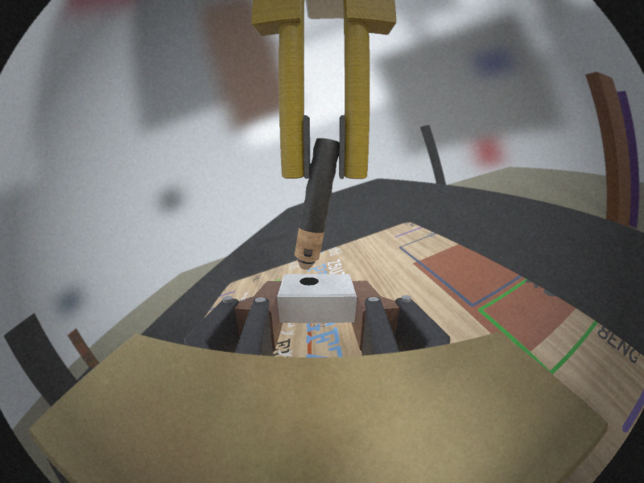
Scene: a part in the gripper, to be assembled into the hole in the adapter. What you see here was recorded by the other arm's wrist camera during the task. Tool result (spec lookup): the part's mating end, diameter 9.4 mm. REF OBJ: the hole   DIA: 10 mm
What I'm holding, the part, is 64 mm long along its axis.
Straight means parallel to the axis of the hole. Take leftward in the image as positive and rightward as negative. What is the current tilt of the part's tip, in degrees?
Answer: 10°
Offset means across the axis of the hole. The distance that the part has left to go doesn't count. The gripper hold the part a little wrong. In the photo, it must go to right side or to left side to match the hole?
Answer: Right side
